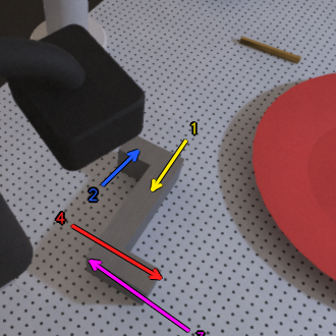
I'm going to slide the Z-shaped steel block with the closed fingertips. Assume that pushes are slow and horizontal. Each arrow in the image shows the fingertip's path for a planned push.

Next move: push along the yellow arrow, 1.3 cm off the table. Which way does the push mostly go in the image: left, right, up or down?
down

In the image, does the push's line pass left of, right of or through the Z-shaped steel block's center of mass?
Through it

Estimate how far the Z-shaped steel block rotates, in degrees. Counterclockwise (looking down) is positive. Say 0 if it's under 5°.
0
